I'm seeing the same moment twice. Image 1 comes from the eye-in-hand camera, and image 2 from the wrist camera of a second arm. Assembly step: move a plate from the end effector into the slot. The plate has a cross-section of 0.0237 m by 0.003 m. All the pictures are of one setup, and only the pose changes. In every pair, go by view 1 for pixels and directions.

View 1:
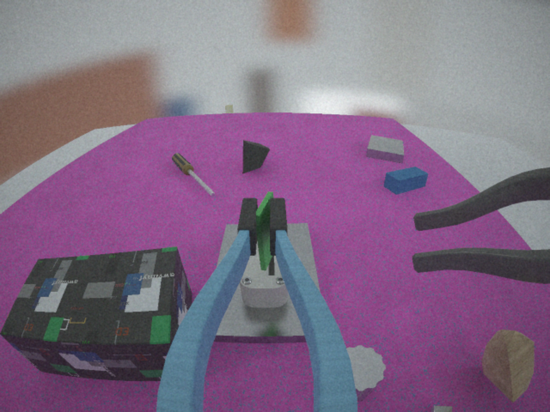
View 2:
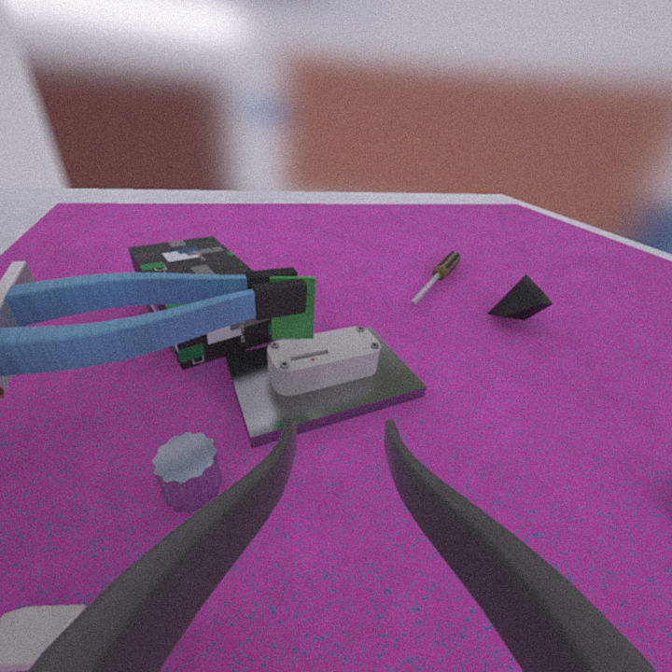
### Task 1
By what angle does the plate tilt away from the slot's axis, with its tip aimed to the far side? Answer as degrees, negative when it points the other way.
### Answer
0
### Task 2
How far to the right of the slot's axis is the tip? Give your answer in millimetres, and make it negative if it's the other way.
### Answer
-1.2
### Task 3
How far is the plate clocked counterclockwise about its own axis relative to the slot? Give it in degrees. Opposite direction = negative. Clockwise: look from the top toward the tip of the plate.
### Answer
-16
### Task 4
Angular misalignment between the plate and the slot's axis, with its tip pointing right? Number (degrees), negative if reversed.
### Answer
3
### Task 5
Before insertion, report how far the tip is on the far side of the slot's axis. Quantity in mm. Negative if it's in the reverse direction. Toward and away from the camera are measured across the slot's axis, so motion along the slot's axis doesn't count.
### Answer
-10.8
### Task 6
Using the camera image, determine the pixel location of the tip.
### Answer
[269, 256]

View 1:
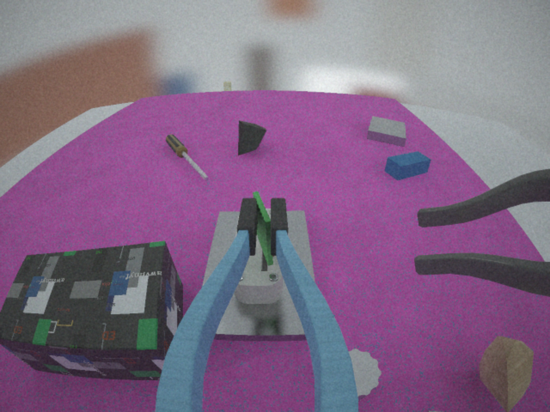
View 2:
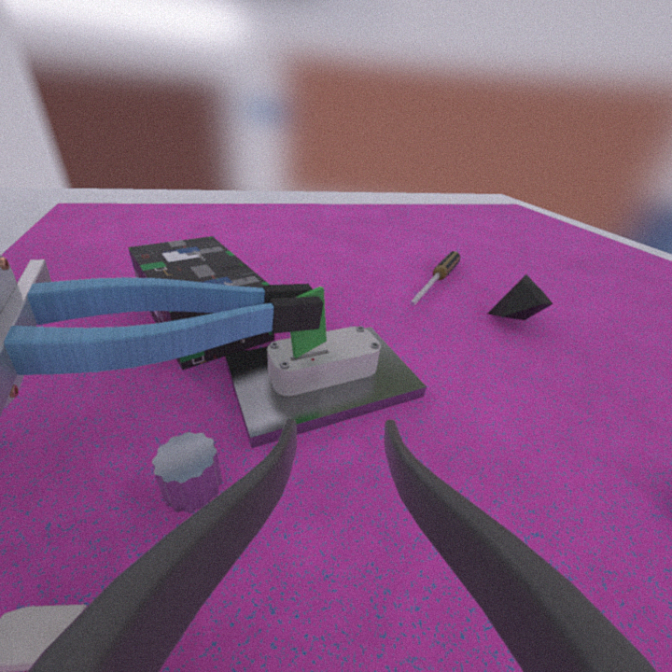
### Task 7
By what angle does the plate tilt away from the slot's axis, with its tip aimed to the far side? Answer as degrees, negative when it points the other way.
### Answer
6
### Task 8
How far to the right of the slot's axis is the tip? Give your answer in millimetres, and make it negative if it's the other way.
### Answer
0.2
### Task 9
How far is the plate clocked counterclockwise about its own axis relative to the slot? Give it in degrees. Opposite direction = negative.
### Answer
18
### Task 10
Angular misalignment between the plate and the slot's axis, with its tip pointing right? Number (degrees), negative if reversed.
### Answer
1
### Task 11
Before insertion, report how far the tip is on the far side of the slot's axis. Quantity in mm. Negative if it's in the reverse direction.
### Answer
0.1
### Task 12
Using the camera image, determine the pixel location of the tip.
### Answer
[264, 250]

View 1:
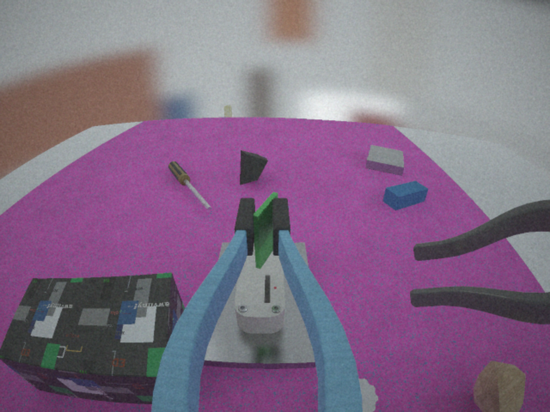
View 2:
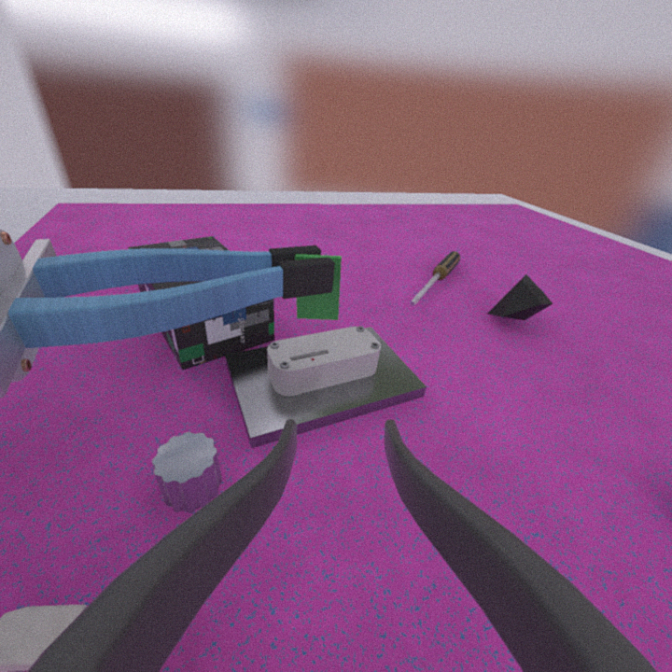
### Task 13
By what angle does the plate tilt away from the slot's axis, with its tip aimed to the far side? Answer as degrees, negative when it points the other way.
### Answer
3
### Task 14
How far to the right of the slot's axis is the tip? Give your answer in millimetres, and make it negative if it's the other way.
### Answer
0.1
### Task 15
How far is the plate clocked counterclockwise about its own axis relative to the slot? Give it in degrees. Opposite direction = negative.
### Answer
-25
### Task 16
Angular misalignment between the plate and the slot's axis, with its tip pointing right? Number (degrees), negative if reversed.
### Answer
0
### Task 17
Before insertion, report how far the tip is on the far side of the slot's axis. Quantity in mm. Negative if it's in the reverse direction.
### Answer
3.7
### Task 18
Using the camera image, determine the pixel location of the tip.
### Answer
[267, 255]
